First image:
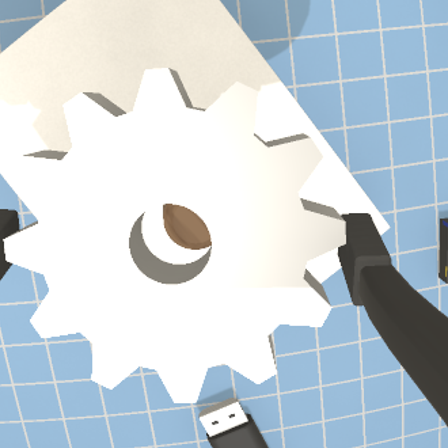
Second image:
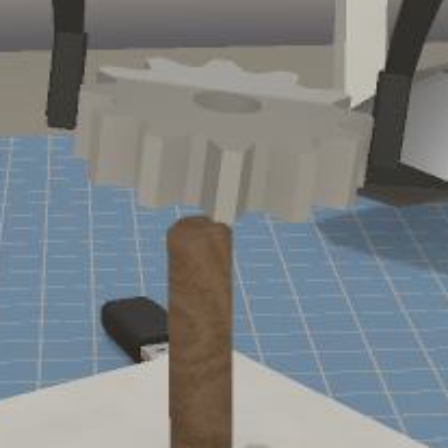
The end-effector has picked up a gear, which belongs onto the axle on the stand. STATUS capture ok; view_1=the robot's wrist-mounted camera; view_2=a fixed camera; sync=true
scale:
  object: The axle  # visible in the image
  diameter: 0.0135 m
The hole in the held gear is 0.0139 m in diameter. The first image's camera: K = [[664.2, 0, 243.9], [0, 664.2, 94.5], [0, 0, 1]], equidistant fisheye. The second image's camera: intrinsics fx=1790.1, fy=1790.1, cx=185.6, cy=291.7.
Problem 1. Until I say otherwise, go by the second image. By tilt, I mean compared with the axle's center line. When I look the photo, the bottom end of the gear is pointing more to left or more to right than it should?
left
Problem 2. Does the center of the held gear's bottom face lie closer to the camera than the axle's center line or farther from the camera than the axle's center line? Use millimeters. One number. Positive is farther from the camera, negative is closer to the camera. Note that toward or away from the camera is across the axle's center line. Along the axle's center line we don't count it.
-2
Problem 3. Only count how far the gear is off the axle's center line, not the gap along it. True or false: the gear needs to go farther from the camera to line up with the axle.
True
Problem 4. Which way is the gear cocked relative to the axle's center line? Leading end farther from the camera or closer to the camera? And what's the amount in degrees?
Farther, 4 degrees
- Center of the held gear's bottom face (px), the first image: (178, 228)
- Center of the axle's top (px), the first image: (196, 221)
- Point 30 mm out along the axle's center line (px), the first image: (206, 267)
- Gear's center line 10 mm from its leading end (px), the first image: (172, 239)
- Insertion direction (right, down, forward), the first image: [-0.13, -0.06, 0.99]
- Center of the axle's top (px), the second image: (199, 222)
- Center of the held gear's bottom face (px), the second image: (218, 168)
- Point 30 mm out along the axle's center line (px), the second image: (198, 78)
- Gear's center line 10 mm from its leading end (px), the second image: (224, 121)
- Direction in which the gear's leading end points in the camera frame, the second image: [-0.11, 0.91, 0.40]
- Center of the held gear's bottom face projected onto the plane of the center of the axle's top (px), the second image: (218, 224)
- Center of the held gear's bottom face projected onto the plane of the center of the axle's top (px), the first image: (176, 213)
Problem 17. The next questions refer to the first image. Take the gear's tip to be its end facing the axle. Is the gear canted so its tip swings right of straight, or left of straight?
Right
